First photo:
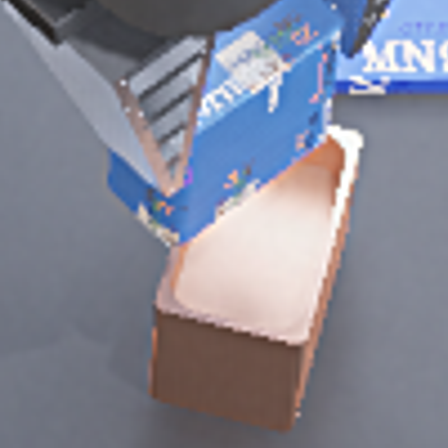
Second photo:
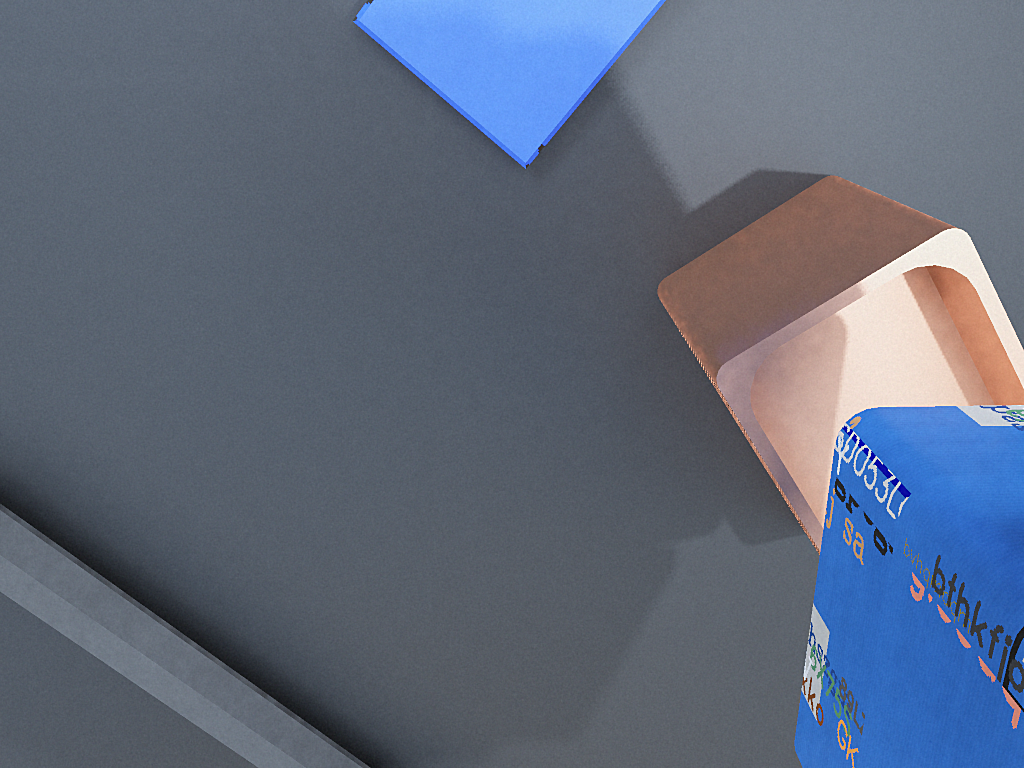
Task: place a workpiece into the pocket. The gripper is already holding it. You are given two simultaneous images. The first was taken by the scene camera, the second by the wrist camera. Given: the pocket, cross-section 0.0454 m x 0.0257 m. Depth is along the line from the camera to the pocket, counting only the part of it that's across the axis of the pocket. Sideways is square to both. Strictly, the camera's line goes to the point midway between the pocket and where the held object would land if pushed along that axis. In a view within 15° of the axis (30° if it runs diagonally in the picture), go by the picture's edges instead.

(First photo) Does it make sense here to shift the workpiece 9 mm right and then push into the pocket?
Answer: Not yet. Twist the workpiece 33° counterclockwise, as seen from its rear end. Then make that move, and push it straight in.
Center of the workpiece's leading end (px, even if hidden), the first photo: [218, 158]
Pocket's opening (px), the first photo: [260, 219]
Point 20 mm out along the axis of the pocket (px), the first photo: [267, 161]
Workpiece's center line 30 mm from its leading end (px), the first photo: [227, 64]
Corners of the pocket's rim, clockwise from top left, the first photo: [223, 107], [353, 138], [298, 336], [163, 303]
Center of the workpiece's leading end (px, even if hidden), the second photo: [916, 597]
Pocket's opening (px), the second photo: [928, 473]
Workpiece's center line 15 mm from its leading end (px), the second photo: [997, 703]
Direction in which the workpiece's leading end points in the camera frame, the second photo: [-0.03, -0.36, 0.93]
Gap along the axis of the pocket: 16 mm
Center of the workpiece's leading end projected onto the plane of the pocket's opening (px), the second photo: [851, 512]
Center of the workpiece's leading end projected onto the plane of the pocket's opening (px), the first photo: [213, 206]
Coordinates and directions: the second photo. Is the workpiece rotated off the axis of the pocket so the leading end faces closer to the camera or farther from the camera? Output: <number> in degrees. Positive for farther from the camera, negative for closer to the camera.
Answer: 1
